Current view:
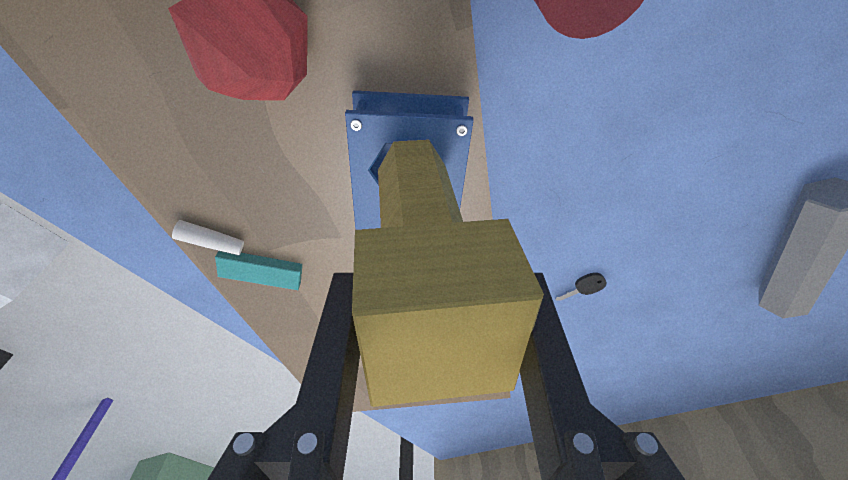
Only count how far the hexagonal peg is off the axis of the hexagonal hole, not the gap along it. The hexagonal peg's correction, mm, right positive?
-4.5 mm
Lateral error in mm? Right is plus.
4.5 mm
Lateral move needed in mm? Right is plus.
-4.5 mm
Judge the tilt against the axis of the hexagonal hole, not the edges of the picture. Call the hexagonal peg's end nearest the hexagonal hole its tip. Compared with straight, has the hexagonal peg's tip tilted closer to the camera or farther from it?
Farther from the camera.
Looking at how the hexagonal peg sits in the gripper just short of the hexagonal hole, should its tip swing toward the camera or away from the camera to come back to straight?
Its tip should swing 2.6° toward the camera.
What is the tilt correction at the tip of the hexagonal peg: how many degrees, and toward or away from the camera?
2.6° toward the camera
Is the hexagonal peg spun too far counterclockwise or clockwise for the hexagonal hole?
Counterclockwise
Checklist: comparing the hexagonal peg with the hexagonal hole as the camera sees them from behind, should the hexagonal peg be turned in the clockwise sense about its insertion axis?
Yes
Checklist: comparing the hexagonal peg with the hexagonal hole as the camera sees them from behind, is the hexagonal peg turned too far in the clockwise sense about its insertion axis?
No
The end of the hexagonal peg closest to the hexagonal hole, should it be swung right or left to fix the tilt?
It should be swung right.
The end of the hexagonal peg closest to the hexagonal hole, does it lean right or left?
It leans left.
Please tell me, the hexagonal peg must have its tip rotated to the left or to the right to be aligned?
To the right.
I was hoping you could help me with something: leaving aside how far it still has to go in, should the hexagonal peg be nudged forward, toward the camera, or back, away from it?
back
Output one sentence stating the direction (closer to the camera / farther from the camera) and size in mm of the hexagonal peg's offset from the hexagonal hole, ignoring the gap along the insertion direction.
The hexagonal peg is 4.5 mm closer to the camera.
